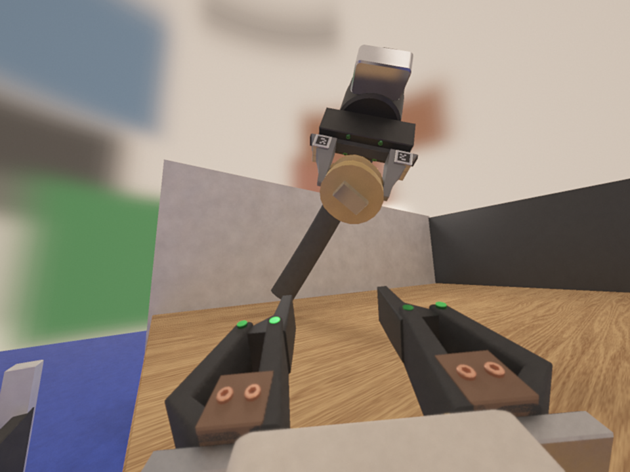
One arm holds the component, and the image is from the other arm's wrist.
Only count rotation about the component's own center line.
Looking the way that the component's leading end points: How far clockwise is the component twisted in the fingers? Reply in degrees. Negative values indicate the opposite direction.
-29
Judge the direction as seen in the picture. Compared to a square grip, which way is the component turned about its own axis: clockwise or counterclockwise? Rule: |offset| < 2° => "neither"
clockwise
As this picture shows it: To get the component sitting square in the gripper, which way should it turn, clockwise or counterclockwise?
counterclockwise
